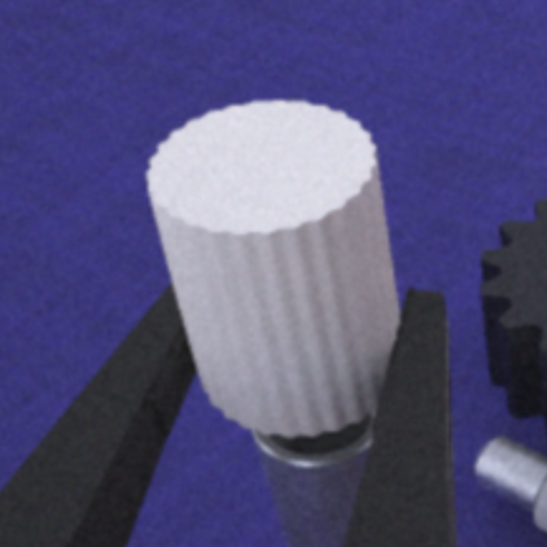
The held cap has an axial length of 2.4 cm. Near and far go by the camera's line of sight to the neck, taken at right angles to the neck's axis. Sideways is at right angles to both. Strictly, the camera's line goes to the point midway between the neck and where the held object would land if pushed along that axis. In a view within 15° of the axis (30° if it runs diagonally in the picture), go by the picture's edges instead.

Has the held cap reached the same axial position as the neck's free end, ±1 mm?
no
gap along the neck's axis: 7.2 mm
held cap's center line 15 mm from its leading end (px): [277, 245]

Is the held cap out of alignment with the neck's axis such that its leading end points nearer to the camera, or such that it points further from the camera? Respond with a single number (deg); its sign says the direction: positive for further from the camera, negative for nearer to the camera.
0
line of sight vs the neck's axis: 44°
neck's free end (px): [317, 415]

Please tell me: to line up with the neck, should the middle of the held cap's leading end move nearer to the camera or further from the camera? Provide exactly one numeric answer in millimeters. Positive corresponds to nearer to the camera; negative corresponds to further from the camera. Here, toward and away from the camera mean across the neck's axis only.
0.6
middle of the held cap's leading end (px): [302, 361]
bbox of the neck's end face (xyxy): [250, 369, 384, 464]
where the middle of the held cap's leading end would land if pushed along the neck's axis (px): [314, 411]
